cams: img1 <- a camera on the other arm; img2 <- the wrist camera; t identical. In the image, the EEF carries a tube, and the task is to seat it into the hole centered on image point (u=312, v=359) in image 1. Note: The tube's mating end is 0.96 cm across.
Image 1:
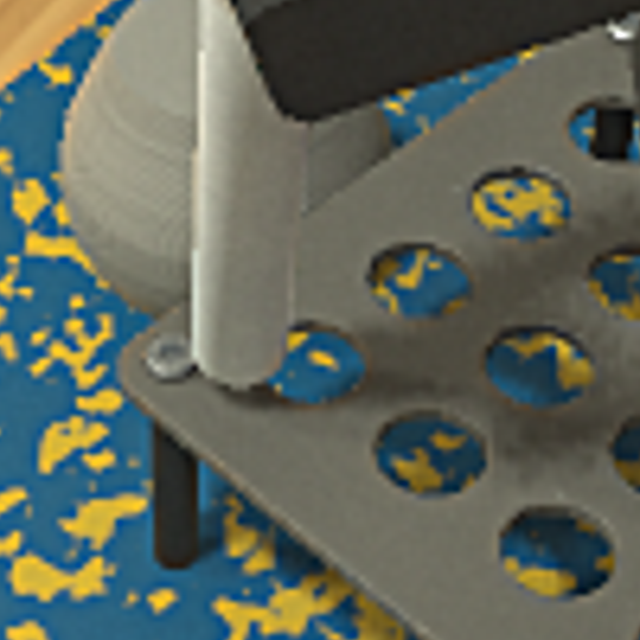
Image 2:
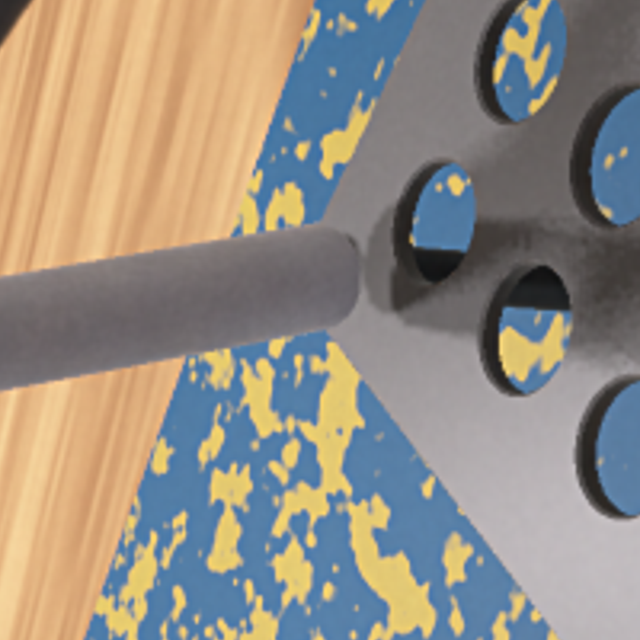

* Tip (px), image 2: (328, 275)

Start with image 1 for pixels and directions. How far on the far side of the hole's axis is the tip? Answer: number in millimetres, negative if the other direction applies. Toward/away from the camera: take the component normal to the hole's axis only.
-3.6
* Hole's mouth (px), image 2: (432, 223)
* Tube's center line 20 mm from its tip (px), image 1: (245, 244)
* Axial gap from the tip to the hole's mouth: 5.5 mm
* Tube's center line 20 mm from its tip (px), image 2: (140, 308)
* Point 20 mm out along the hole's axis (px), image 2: (233, 205)
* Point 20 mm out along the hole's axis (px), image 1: (318, 222)

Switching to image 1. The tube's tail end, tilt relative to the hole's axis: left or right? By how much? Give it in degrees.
1.9° right

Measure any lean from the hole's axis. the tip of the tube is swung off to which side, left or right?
left

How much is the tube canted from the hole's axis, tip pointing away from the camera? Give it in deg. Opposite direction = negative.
12.7

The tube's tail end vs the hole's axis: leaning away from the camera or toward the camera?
Toward
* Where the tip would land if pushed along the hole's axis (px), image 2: (380, 279)
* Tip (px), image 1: (238, 347)
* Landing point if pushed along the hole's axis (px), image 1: (238, 383)
